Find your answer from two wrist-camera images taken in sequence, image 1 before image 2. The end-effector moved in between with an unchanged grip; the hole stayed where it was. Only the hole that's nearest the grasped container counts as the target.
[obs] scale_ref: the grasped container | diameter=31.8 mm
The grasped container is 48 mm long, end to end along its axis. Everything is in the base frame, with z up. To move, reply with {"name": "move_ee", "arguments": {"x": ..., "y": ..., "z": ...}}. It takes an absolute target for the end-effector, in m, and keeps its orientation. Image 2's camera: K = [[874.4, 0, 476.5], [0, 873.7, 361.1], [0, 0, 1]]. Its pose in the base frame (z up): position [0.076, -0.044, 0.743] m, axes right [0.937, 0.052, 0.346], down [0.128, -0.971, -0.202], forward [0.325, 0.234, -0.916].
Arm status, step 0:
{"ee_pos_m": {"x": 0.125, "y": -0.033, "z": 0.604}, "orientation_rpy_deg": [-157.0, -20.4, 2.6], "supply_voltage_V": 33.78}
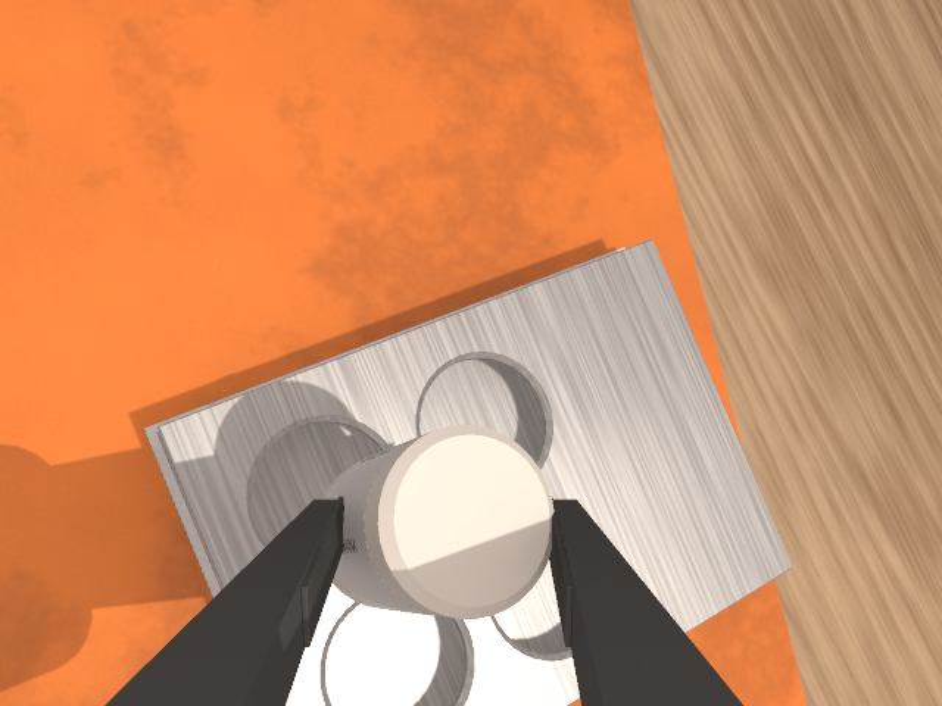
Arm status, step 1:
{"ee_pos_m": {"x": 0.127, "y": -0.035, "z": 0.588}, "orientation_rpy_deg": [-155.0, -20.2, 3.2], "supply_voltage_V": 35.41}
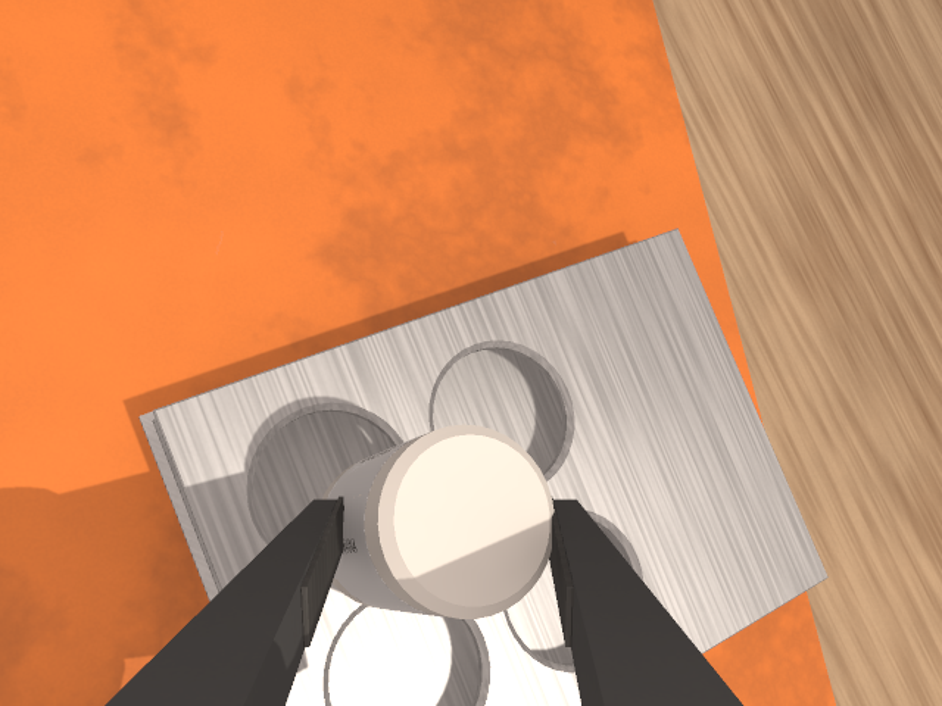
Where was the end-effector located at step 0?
{"x": 0.125, "y": -0.033, "z": 0.604}
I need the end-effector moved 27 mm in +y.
{"name": "move_ee", "arguments": {"x": 0.127, "y": -0.008, "z": 0.588}}
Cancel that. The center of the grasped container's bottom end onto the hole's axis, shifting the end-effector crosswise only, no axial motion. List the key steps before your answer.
Now at {"x": 0.127, "y": -0.035, "z": 0.588}
Move by {"x": -0.010, "y": 0.009, "z": 0.000}
x: 0.127 - 0.010 = 0.117
y: -0.035 + 0.009 = -0.026
z: 0.588 + 0.000 = 0.588
Final answer: {"name": "move_ee", "arguments": {"x": 0.117, "y": -0.026, "z": 0.588}}
